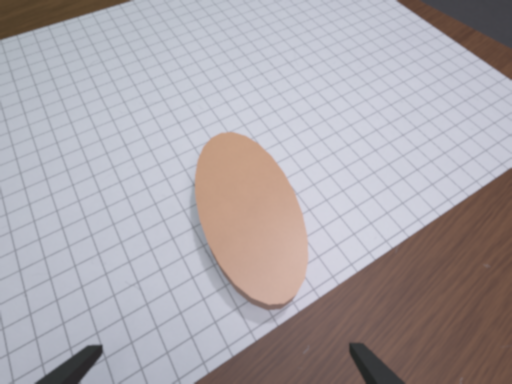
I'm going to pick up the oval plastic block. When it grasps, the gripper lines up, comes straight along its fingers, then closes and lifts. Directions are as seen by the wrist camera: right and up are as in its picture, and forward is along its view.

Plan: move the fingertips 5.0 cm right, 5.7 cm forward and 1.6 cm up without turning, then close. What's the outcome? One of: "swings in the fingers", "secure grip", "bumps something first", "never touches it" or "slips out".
bumps something first

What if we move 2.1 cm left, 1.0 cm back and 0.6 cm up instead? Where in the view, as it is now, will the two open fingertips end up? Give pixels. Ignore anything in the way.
(30, 345) and (298, 343)
